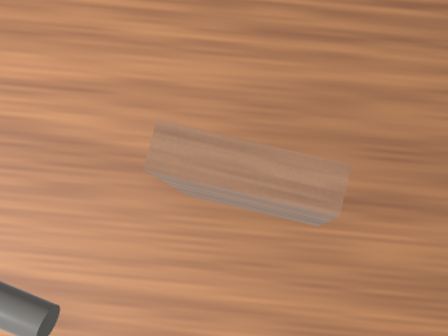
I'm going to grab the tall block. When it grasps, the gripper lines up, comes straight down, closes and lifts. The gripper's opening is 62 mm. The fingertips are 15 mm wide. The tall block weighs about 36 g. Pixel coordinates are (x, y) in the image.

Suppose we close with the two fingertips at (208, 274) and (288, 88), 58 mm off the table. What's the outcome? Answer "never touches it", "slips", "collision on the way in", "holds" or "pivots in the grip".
holds
